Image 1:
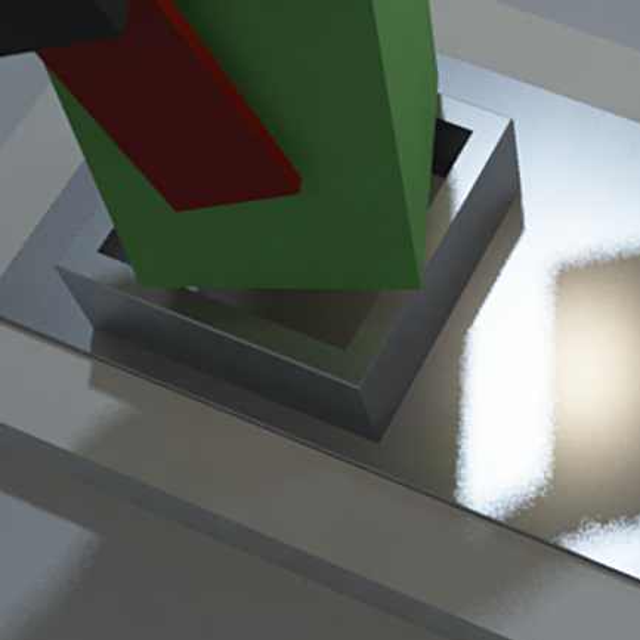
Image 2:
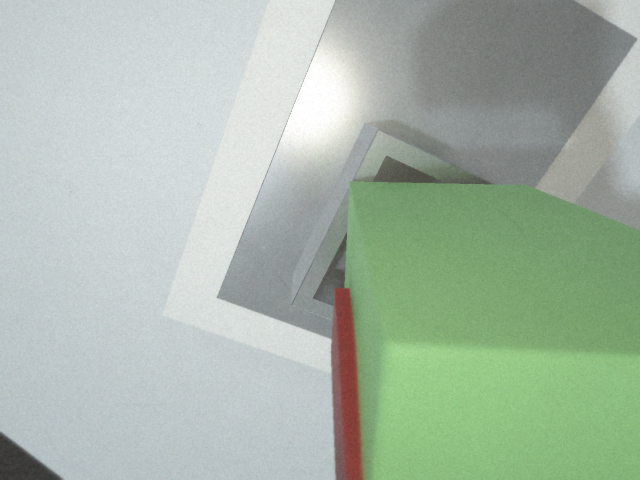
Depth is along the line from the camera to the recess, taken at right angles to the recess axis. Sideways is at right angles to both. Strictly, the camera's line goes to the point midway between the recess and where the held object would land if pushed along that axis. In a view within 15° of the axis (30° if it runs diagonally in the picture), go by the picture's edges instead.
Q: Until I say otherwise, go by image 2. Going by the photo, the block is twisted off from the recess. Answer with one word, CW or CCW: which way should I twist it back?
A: CW

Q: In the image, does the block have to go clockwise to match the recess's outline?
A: Yes.

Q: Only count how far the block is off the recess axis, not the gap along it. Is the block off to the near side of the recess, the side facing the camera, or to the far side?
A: near

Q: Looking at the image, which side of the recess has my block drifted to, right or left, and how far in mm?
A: Right, 1.9 mm

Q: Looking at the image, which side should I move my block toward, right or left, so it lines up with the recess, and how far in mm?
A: Left, 1.9 mm

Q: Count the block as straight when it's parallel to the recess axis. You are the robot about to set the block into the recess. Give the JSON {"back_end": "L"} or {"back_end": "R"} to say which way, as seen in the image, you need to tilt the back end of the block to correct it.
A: {"back_end": "R"}

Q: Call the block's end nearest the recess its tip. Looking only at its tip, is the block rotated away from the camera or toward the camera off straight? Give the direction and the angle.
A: Away from the camera, 4°
